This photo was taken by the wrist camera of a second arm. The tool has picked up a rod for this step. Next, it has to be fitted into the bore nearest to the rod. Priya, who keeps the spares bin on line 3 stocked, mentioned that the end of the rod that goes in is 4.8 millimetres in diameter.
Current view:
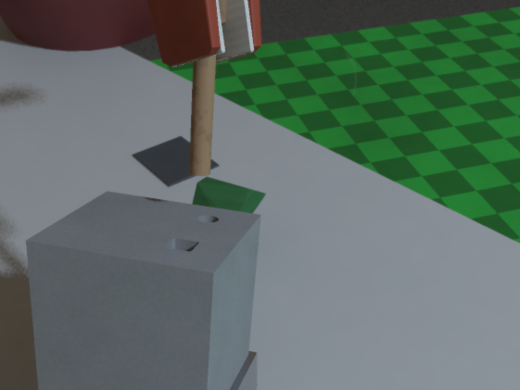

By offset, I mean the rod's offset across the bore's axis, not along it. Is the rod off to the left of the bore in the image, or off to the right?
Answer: It's off to the left.

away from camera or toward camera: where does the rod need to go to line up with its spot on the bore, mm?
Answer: toward camera, 1 mm

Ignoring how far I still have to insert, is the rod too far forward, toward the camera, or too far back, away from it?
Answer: It's too far back.

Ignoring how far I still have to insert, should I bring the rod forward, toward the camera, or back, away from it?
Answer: I should bring it forward.
